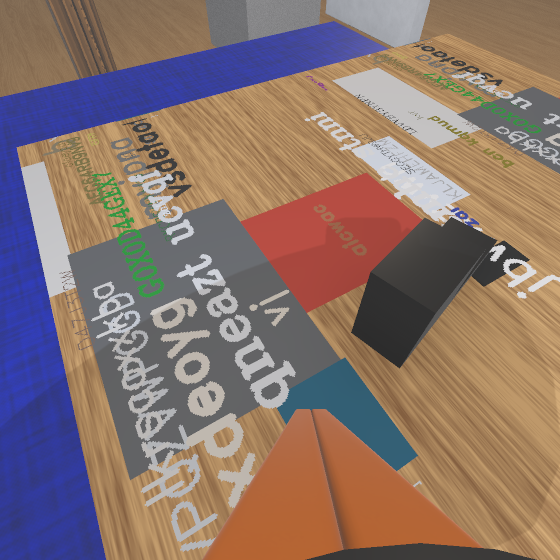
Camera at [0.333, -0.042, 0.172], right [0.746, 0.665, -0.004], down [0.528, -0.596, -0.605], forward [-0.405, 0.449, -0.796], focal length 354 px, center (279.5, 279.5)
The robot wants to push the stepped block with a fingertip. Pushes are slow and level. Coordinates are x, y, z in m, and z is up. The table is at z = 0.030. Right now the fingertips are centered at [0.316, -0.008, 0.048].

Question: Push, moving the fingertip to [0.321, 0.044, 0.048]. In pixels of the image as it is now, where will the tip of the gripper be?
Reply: [401, 325]

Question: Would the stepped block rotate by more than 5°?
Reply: No

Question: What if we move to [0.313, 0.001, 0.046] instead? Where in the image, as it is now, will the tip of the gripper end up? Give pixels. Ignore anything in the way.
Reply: [319, 392]

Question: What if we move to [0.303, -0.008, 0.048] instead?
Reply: [282, 391]

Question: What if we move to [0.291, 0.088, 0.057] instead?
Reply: [396, 217]

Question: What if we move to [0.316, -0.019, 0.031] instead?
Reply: [289, 453]

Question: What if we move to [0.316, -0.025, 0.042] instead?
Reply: [277, 461]

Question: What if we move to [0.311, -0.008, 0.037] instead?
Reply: [298, 416]
